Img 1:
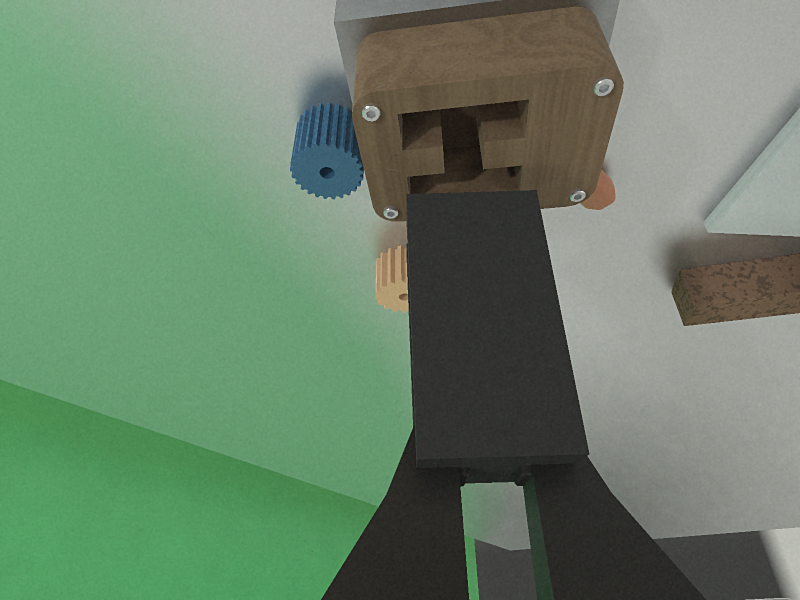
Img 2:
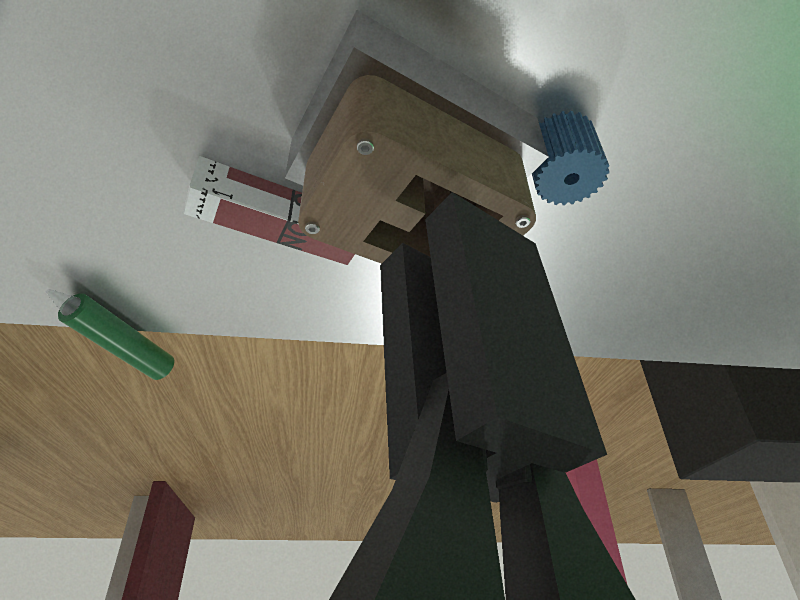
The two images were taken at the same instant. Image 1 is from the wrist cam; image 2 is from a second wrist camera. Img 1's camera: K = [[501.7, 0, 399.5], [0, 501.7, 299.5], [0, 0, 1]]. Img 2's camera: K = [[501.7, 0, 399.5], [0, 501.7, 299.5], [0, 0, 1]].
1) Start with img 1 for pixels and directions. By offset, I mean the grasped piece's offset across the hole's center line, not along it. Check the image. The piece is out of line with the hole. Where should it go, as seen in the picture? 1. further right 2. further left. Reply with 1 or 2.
1
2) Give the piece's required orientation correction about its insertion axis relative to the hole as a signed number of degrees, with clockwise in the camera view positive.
-6.1°
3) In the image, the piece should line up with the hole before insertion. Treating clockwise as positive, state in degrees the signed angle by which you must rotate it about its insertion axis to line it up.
-6.1°
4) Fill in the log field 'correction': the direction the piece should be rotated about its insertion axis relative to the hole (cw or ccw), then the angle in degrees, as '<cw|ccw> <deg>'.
ccw 6.1
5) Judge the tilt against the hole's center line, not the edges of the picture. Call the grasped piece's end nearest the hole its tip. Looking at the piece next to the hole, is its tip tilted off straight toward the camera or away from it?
Its tip is tilted off toward the camera.
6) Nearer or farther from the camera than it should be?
farther
